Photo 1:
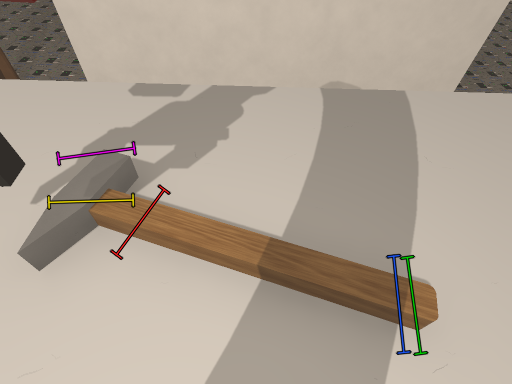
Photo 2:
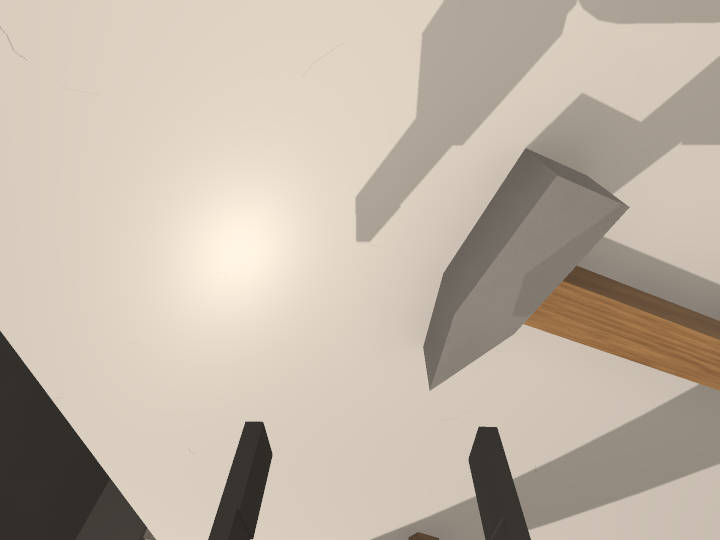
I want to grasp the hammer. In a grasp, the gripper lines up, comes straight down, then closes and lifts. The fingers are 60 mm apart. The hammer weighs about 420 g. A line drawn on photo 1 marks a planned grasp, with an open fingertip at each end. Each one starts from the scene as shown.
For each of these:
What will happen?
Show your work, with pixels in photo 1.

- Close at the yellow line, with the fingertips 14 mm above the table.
Open fingertips: (48, 202) and (133, 200)
Way in: a finger hits the hammer at (129, 206).
Answer: A finger hits the hammer on the way in.

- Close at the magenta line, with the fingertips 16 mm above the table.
Open fingertips: (58, 158) and (134, 148)
Way in: clear.
The fingers overlap it by 9 mm from their tips.
They only catch its edge, so the first finger pushes it aside.
Answer: A finger catches its edge, and pushes it aside.

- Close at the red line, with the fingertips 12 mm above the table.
Open fingertips: (116, 254) and (164, 189)
Way in: clear.
The fingers overlap it by 6 mm from their tips.
Width at the pads: 22 mm
Once gripped, the pads press on it head-on.
Weight: about 420 g
Center of mass: (110, 203), 30 mm horizontally from the middle of where it's gripped
The pads can hold that.
Answer: It's held firmly, and lifts cleanly.
